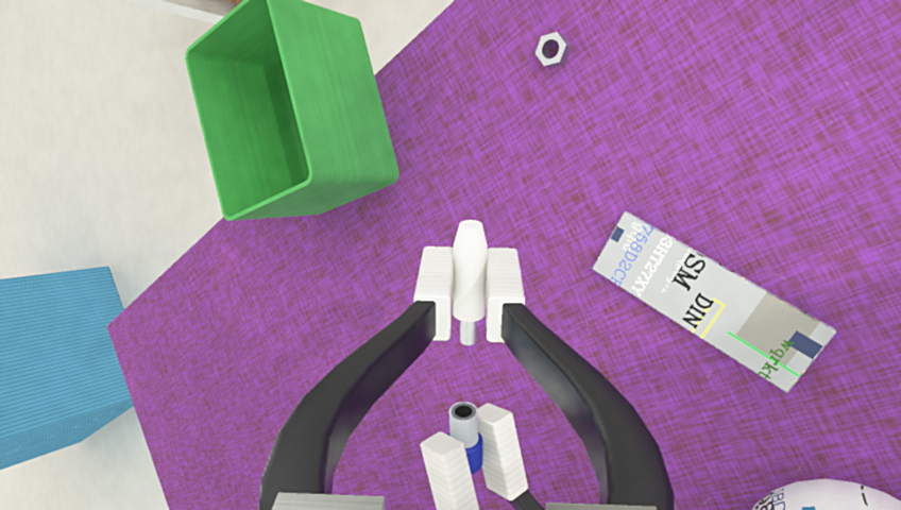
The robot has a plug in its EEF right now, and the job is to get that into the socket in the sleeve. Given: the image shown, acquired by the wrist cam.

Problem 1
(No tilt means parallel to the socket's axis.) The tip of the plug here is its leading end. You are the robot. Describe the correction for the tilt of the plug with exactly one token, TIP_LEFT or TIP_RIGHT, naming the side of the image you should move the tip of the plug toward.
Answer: TIP_RIGHT
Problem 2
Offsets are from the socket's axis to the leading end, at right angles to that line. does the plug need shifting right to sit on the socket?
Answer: no
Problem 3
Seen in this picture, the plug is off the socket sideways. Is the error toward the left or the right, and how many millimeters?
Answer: Toward the right, 2.3 mm
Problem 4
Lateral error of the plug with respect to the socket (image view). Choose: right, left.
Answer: Right
